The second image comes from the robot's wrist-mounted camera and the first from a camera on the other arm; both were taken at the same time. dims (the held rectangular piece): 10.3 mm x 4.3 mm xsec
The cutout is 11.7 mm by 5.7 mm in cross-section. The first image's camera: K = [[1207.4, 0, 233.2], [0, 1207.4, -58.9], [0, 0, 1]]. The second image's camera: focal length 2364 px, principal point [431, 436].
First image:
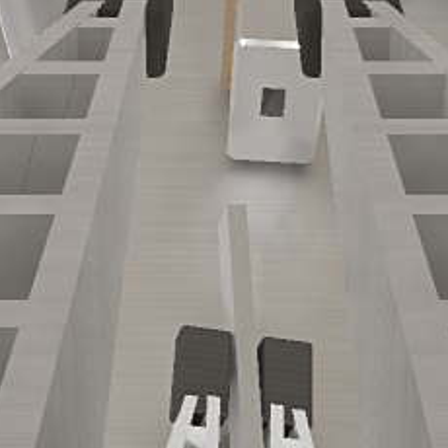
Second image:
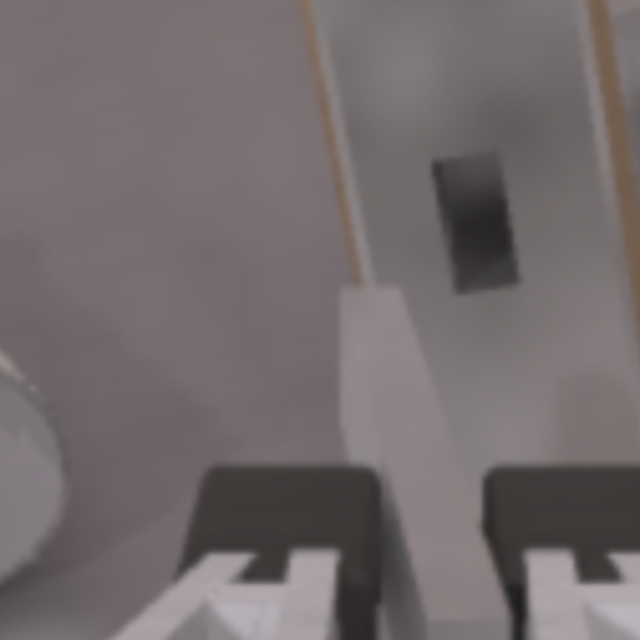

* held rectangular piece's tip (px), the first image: [231, 214]
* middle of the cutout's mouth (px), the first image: [273, 102]
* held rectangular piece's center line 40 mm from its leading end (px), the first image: [243, 399]
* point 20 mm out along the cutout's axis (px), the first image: [271, 176]
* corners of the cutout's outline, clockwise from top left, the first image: [262, 87], [287, 89], [283, 117], [260, 115]
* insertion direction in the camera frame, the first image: [0.05, -0.74, 0.67]
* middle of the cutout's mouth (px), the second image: [476, 223]
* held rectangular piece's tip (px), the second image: [369, 355]
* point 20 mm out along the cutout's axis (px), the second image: [480, 290]
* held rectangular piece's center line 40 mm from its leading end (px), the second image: [439, 605]
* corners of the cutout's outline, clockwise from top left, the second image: [430, 161], [498, 149], [521, 284], [454, 296]
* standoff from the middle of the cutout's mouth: 30 mm
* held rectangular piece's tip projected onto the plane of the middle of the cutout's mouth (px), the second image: [378, 246]
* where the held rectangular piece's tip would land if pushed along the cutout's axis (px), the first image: [238, 101]
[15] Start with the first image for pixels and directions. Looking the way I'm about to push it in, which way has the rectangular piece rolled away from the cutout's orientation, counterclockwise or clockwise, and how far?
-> Clockwise, 10°.
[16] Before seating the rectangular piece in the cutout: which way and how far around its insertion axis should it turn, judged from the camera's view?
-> counterclockwise 10°
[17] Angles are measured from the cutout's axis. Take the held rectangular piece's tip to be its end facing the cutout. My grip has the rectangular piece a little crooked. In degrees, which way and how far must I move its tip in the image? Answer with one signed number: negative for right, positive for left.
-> -6°
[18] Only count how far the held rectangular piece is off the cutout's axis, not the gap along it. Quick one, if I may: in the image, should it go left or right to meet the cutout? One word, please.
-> right
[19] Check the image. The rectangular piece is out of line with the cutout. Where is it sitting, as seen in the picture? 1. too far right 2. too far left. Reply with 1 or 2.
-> 2
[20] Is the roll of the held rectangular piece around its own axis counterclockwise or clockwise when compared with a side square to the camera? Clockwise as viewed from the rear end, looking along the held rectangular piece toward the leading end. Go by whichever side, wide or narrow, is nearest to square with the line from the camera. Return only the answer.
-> clockwise
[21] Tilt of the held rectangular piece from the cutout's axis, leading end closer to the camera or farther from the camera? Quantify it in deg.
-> closer, 4°
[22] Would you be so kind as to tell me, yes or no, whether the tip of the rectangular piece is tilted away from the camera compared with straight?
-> No
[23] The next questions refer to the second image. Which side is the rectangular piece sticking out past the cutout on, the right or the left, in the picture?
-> left
